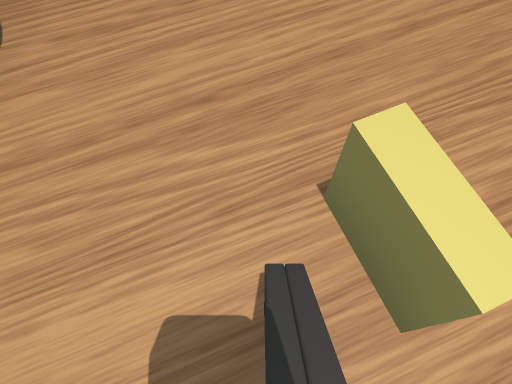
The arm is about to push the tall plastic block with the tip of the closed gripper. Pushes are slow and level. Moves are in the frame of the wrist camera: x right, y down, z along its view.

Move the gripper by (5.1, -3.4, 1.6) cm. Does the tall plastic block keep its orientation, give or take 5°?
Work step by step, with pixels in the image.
The push goes from (283, 288) to (394, 202).
In the image, it goes mostly right.
The center of mass is at (402, 228). Projected to the push's height, it's at (389, 241).
The push's line passes above the center of mass.
Pushing right, above the center of mass, turns it clockwise.
Answer: No.
